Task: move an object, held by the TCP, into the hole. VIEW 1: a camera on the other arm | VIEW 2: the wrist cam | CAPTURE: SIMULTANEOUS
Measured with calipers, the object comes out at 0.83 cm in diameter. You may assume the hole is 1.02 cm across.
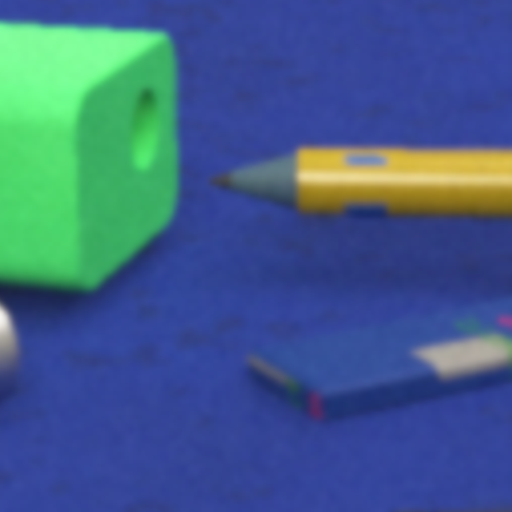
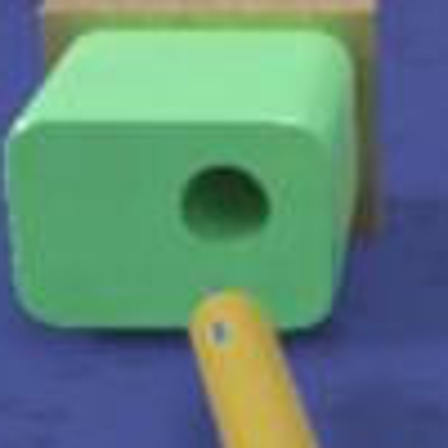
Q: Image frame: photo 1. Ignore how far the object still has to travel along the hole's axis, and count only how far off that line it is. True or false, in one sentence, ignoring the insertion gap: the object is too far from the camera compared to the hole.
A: True, it is too far from the camera.

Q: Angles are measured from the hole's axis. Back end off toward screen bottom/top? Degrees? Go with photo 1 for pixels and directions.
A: Toward screen top, 4°

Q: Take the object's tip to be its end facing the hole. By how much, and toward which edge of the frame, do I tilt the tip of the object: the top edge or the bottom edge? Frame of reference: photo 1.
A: 4° toward the top edge

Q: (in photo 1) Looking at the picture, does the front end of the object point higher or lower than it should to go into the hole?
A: lower

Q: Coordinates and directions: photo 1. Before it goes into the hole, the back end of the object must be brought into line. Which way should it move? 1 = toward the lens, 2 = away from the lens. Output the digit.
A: 1

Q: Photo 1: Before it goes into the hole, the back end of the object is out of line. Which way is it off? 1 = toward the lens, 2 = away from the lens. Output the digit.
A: 2

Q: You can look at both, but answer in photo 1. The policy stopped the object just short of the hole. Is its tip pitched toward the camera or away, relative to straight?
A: Its tip is pitched toward the camera.

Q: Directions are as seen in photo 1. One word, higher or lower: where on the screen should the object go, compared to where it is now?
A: higher

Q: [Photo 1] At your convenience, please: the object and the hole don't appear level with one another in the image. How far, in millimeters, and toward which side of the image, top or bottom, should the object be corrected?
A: Toward the top, 6 mm
